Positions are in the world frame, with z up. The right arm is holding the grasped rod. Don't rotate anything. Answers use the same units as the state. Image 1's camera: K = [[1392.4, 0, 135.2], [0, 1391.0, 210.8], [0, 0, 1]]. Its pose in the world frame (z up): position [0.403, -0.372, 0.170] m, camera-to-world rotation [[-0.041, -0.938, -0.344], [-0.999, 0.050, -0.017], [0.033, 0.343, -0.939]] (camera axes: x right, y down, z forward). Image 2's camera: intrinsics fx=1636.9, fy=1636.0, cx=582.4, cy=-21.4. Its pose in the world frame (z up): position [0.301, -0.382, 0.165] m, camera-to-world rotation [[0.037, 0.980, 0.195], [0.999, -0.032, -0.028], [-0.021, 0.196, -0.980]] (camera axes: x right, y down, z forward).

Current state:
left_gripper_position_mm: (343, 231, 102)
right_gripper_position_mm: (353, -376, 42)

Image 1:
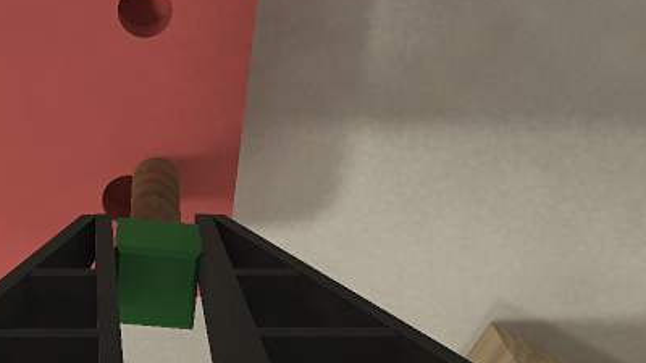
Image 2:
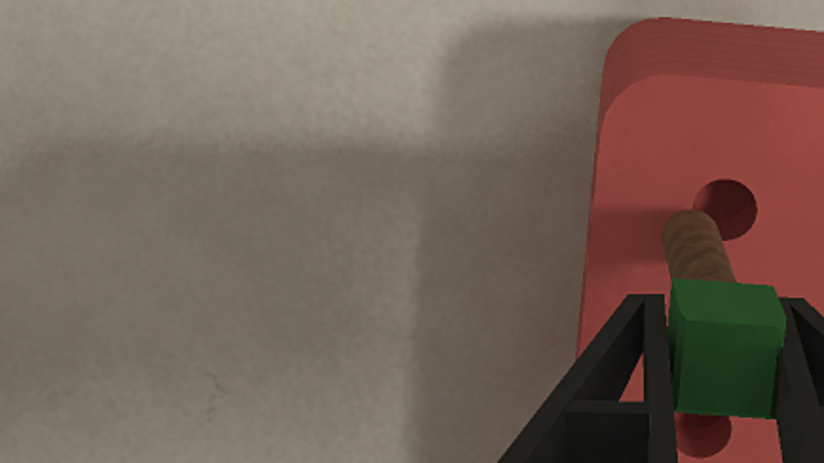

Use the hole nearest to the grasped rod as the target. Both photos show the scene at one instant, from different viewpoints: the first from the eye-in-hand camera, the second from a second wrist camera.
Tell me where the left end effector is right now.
(343, 231, 102)
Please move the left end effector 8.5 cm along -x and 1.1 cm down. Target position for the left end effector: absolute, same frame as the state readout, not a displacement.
(258, 231, 91)
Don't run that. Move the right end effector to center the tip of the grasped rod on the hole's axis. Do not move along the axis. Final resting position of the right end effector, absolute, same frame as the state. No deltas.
(351, -373, 42)
